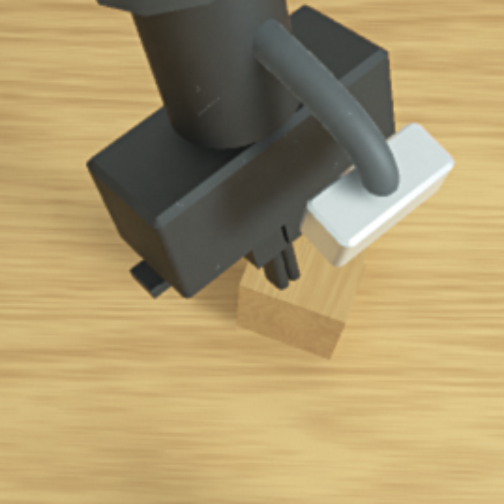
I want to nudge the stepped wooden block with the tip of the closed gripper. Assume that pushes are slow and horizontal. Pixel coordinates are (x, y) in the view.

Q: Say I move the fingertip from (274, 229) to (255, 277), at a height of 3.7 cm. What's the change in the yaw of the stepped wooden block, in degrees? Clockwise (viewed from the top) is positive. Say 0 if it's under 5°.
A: -26
